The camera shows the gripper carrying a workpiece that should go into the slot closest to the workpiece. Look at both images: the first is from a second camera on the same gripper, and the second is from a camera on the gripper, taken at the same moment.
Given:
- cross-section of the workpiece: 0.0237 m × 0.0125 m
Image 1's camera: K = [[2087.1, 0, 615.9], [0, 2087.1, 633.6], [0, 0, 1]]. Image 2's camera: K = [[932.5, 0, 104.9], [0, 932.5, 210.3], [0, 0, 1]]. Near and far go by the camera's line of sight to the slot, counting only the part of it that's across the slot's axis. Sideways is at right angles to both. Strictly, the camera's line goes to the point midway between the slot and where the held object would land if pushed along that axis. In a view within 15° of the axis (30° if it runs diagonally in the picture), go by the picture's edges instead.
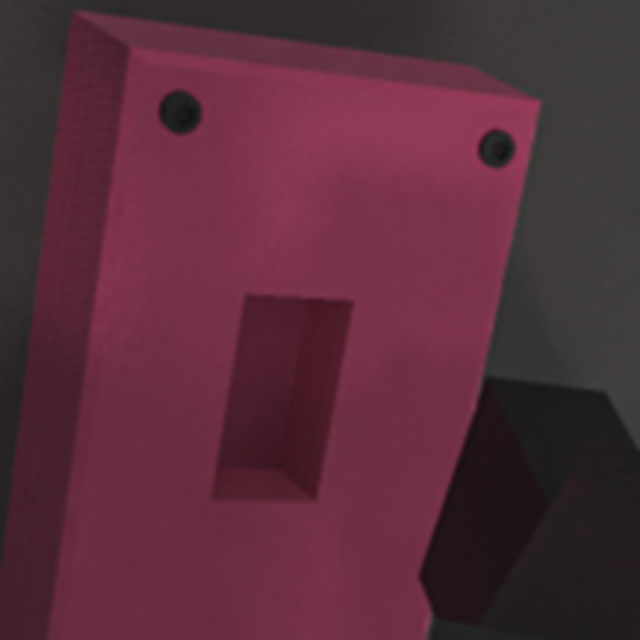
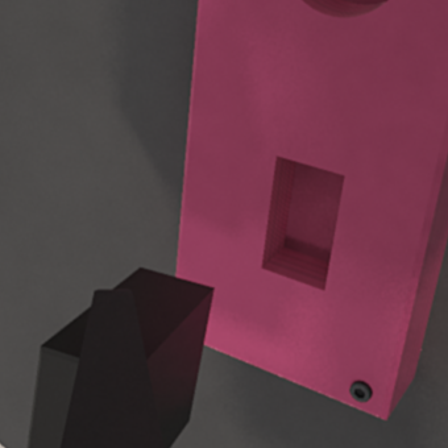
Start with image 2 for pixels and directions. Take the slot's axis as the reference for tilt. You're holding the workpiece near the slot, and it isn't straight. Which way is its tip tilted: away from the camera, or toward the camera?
away

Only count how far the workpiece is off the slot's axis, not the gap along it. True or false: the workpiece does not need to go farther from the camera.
True

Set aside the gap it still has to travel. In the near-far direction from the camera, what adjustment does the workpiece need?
Move it nearer the camera.

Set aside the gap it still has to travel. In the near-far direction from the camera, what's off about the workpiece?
It's too far from the camera.
